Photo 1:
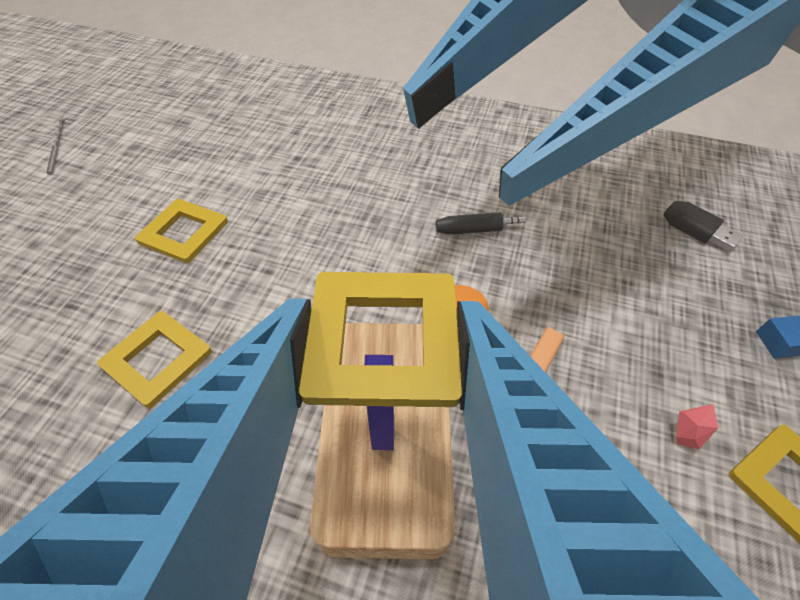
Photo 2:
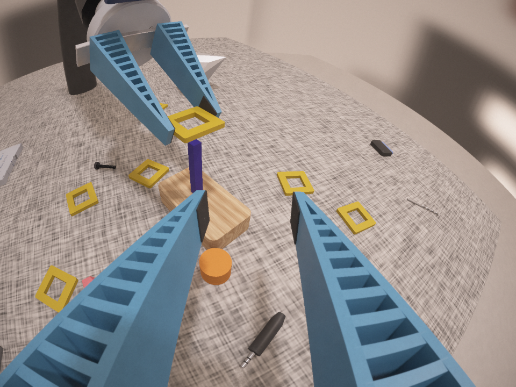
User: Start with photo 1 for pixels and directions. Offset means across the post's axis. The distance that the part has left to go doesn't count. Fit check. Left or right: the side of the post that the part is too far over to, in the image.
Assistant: Right
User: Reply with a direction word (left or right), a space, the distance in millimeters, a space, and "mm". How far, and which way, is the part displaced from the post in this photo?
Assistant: right 2 mm
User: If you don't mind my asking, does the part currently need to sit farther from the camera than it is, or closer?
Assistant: farther
